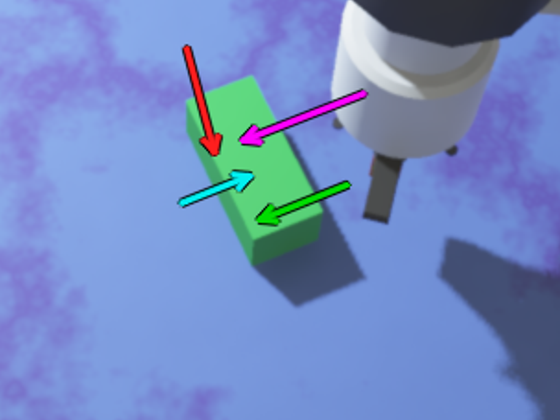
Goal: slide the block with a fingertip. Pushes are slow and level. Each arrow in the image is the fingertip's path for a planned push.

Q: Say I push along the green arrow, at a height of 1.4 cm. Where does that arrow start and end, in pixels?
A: From [347, 184] to [260, 219]

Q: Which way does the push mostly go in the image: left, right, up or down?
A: left

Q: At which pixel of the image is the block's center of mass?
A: [251, 170]

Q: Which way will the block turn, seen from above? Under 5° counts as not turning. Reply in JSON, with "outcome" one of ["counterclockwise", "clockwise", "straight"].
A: {"outcome": "clockwise"}
